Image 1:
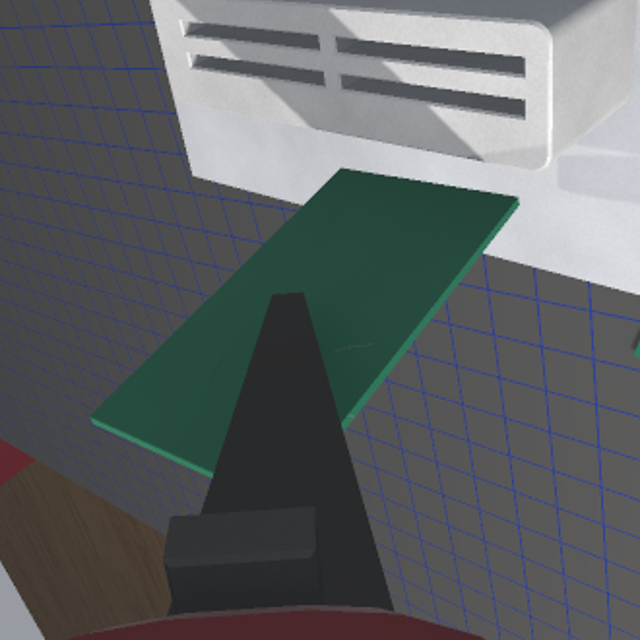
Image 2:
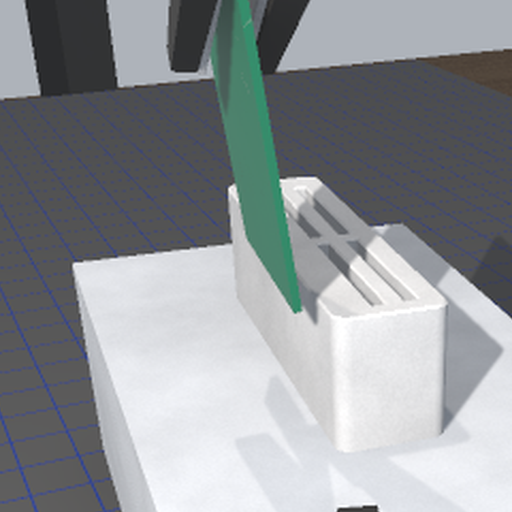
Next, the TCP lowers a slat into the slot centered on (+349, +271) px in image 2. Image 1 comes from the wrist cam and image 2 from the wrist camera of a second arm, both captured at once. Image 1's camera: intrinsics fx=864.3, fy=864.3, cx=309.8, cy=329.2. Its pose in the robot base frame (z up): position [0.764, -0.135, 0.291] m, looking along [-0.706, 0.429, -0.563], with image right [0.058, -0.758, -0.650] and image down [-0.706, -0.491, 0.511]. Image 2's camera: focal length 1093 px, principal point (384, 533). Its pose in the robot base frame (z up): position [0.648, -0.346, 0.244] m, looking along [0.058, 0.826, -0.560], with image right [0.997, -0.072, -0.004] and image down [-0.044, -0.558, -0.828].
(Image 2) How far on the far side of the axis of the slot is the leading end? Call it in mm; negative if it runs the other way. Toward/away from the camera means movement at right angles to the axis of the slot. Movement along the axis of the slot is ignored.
-6

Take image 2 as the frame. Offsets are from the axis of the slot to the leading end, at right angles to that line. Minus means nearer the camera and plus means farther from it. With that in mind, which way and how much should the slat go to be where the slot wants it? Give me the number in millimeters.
+6 mm

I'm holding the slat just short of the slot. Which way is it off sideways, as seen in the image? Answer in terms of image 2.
Left.

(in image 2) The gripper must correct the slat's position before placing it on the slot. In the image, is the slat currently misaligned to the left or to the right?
To the left

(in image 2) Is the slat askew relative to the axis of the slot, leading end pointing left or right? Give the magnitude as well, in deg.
Right, 6°

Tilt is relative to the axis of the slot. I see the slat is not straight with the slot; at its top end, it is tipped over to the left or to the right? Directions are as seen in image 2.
It is tipped to the left.

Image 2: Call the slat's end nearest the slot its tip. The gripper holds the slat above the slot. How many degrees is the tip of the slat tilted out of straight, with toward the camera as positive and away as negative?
-6°
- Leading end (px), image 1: (425, 184)
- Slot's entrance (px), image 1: (424, 94)
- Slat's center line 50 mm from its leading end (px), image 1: (313, 308)
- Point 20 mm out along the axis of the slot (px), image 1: (373, 126)
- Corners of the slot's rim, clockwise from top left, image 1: (338, 75), (522, 100), (523, 117), (340, 89)
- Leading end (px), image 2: (272, 273)
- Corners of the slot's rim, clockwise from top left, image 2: (316, 243), (328, 241), (385, 303), (372, 304)
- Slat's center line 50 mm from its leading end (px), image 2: (239, 95)
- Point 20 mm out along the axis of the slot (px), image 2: (347, 202)
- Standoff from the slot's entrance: 2 mm
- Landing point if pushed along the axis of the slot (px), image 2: (273, 281)
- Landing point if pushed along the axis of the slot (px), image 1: (430, 181)
